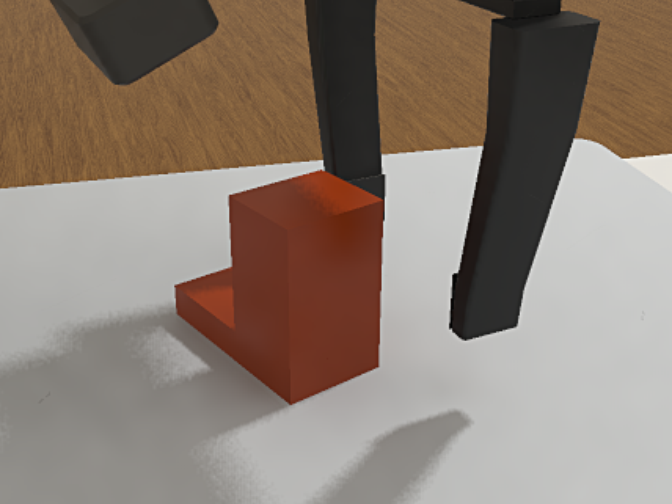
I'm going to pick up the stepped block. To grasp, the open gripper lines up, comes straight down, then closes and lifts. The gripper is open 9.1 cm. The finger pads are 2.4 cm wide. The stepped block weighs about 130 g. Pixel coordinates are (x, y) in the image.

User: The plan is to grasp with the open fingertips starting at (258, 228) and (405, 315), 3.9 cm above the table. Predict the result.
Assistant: It's held firmly, and lifts cleanly.
